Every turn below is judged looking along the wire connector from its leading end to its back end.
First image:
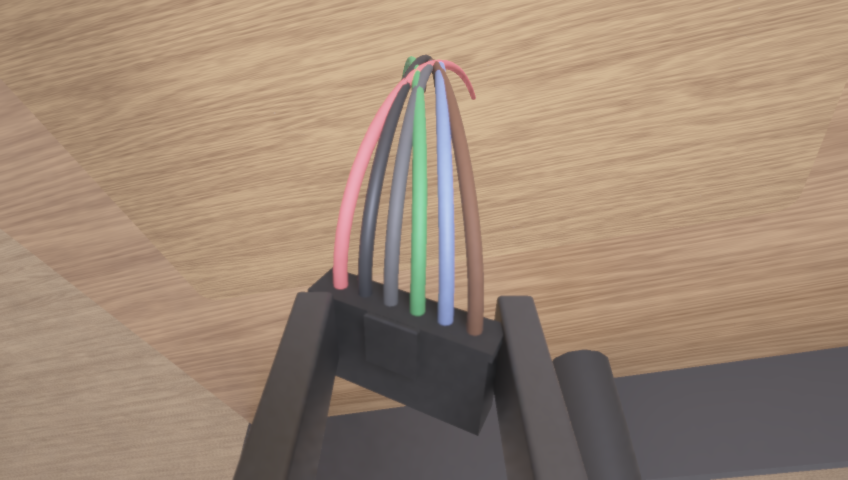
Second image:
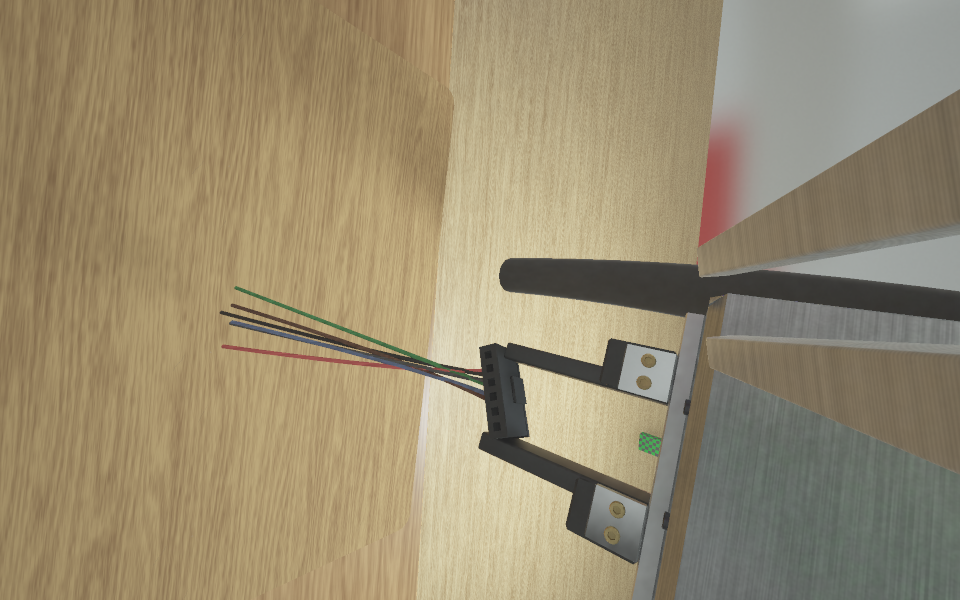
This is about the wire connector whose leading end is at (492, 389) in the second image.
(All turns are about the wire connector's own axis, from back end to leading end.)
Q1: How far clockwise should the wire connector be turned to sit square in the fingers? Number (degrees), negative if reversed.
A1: 26
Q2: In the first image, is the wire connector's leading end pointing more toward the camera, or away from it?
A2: Away
